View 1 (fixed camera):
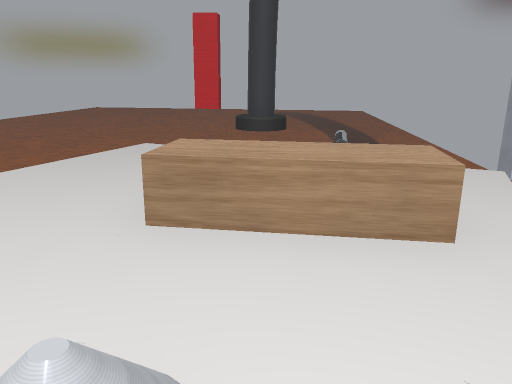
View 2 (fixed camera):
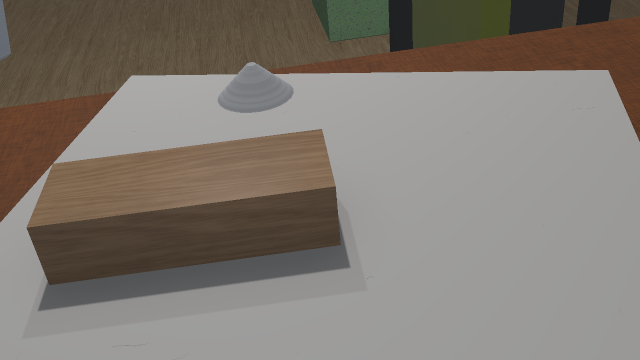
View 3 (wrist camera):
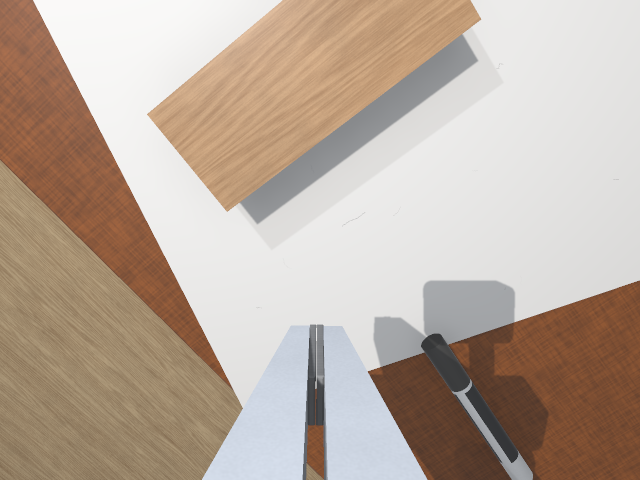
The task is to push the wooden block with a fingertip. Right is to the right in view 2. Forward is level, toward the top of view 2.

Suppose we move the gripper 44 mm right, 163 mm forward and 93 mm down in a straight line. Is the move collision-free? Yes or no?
Yes
